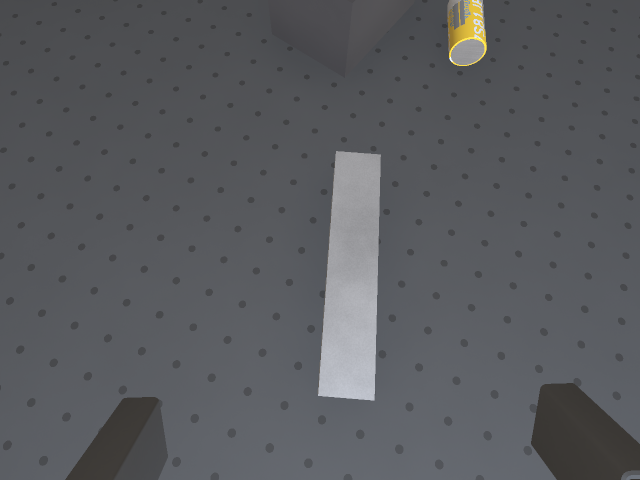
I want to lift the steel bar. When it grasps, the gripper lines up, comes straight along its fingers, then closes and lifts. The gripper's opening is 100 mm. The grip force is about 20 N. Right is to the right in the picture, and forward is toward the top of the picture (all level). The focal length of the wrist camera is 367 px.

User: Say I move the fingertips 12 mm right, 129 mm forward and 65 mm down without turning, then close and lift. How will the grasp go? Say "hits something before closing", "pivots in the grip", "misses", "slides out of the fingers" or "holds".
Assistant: misses

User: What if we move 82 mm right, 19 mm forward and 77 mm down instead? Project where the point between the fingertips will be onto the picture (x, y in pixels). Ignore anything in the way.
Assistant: (504, 357)

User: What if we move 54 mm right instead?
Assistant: (548, 422)

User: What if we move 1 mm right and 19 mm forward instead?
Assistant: (353, 348)
